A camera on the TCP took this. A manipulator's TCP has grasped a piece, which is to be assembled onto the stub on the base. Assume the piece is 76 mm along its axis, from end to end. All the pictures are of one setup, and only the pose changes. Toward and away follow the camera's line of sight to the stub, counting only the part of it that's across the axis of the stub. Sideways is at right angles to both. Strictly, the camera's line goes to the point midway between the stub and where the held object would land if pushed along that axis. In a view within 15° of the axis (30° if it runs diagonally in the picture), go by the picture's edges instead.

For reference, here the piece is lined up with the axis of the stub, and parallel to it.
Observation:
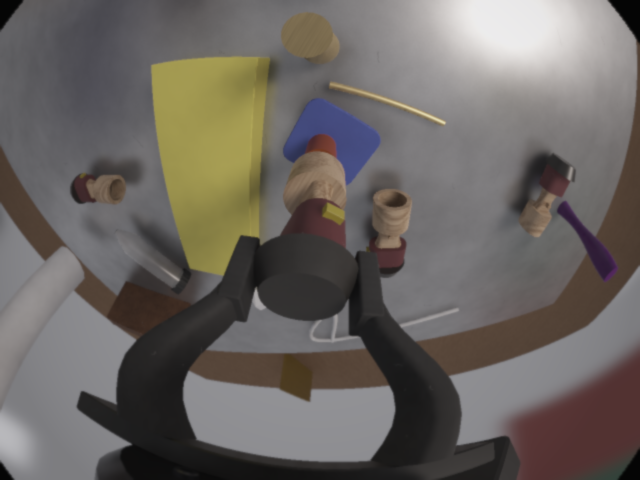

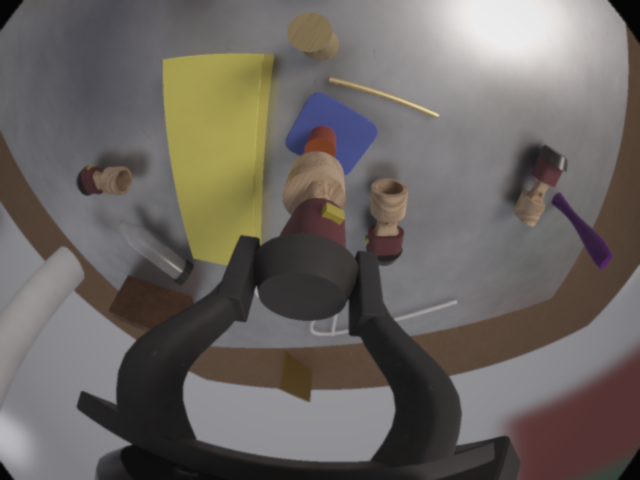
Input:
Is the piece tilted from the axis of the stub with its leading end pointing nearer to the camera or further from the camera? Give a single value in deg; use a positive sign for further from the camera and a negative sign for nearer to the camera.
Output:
0
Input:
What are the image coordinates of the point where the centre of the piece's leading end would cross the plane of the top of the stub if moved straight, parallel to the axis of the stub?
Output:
(319, 156)
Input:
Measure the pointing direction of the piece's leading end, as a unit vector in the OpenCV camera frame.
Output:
[0.06, -0.70, 0.71]
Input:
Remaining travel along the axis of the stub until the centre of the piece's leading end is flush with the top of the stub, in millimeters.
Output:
28.0 mm

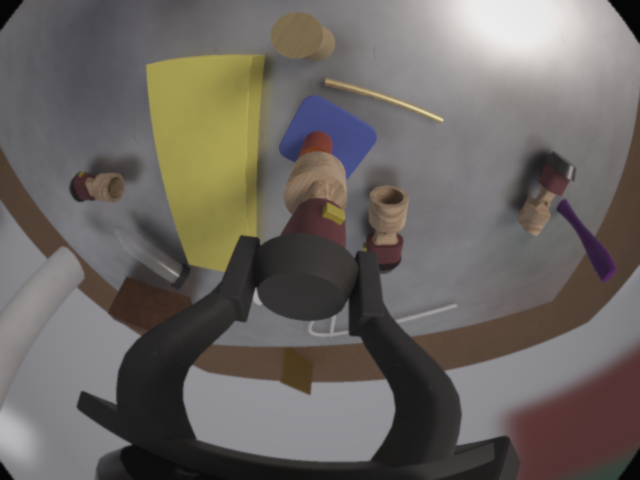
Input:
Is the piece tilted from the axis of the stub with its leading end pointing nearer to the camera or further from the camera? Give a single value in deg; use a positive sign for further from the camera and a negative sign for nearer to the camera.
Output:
2
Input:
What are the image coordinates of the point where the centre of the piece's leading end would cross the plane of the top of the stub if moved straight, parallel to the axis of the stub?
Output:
(320, 163)
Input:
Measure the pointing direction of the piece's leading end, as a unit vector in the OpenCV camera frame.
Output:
[0.08, -0.70, 0.71]
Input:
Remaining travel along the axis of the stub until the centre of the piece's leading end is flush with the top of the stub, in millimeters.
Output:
15.3 mm

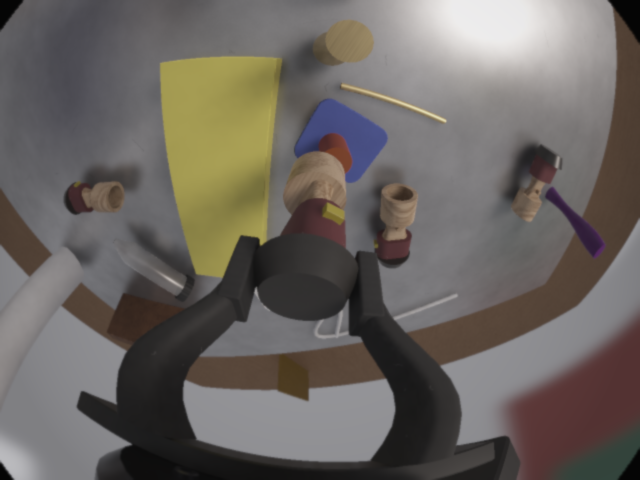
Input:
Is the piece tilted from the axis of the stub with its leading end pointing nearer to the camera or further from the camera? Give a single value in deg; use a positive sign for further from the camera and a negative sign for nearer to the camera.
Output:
1
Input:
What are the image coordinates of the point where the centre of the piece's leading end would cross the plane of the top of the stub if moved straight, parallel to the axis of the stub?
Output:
(316, 160)
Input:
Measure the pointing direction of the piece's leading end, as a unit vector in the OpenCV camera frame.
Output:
[0.07, -0.70, 0.71]
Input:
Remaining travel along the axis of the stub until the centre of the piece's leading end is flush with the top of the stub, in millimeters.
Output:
20.4 mm

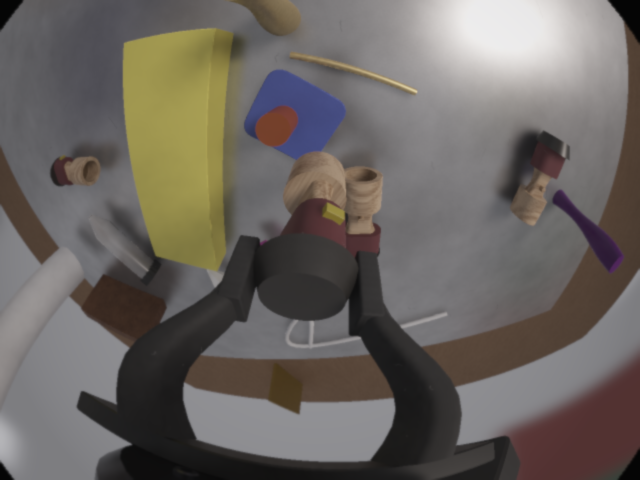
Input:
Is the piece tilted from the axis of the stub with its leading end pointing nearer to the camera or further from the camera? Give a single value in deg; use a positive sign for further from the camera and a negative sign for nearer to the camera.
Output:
-3
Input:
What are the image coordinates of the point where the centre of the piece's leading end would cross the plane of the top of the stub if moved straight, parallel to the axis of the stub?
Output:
(318, 168)
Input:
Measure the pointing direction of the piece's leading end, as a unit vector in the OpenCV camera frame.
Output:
[0.07, -0.70, 0.71]
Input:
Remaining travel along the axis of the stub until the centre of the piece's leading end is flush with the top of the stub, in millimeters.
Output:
11.1 mm
